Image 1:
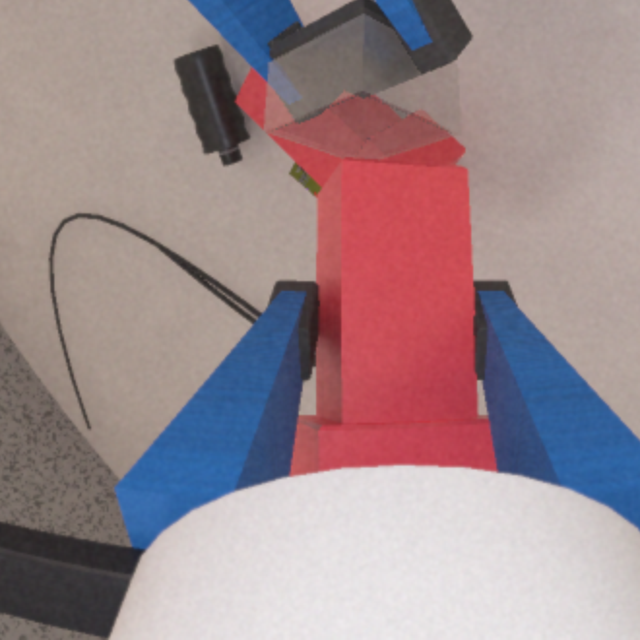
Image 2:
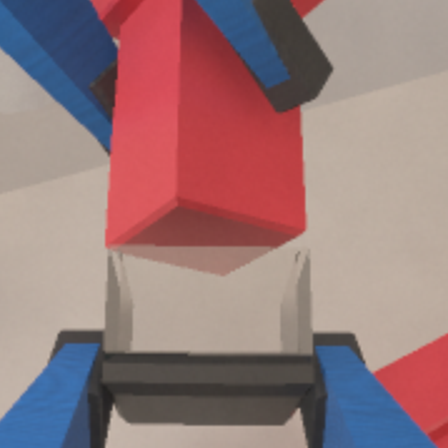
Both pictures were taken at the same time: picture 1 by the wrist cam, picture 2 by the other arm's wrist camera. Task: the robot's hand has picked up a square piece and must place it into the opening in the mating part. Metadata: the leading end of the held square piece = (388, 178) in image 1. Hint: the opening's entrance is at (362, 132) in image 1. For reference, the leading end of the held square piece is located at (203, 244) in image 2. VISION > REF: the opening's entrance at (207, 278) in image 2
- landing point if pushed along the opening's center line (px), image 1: (388, 140)

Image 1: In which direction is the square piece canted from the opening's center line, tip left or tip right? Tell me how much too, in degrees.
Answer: left, 1 degree

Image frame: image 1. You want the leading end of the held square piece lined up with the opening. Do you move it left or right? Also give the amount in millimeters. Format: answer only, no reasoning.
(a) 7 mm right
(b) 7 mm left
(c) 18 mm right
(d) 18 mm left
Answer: b
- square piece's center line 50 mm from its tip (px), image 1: (391, 377)
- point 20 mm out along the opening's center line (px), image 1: (361, 209)

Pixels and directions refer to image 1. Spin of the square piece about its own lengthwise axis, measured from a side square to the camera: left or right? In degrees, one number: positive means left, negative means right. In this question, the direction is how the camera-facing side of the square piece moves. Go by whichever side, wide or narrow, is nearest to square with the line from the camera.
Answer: -16
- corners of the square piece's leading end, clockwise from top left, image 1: (345, 157), (461, 165), (423, 196), (322, 189)

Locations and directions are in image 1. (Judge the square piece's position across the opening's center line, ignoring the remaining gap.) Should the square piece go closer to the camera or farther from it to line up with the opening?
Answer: Closer

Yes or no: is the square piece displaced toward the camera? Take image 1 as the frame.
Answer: No
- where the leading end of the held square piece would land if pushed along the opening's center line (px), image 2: (202, 291)

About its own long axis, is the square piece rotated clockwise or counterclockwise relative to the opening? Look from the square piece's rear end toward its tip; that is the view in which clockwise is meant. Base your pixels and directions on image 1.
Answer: counterclockwise

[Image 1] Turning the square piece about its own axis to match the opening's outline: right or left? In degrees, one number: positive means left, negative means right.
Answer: -31

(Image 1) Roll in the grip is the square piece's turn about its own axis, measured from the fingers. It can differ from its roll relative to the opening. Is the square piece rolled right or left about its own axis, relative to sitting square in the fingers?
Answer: right
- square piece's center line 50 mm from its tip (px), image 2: (205, 48)
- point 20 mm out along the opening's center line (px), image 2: (208, 186)

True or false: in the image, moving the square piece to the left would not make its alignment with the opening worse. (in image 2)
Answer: False

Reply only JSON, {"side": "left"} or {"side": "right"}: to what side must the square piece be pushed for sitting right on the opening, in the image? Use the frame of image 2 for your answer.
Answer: {"side": "right"}
